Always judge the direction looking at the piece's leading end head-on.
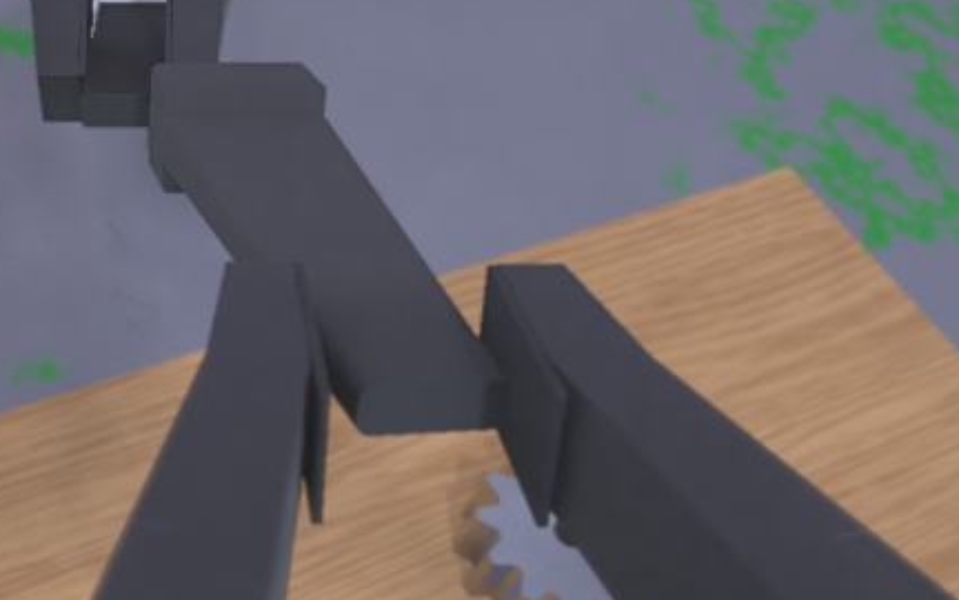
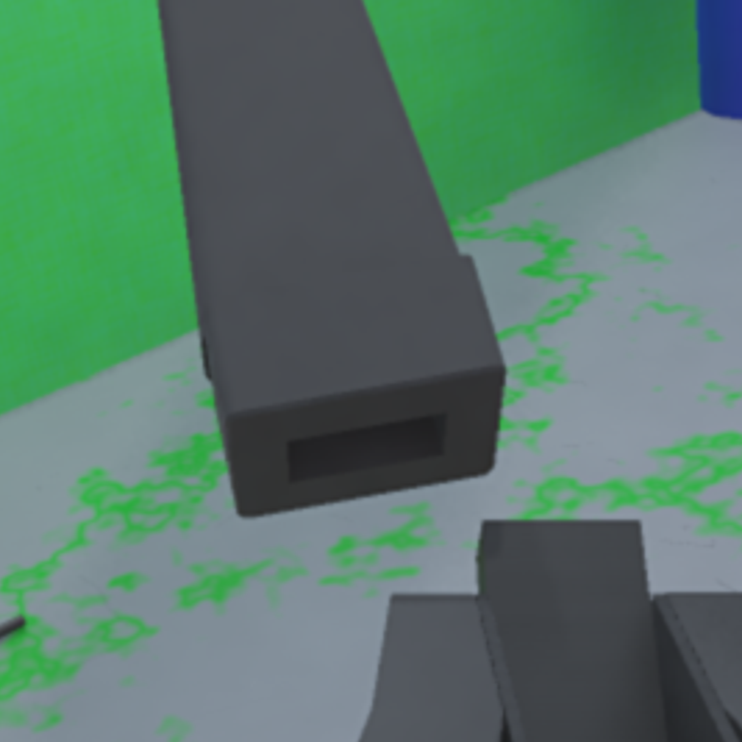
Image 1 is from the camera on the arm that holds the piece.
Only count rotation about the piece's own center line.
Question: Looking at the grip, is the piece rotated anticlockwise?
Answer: yes
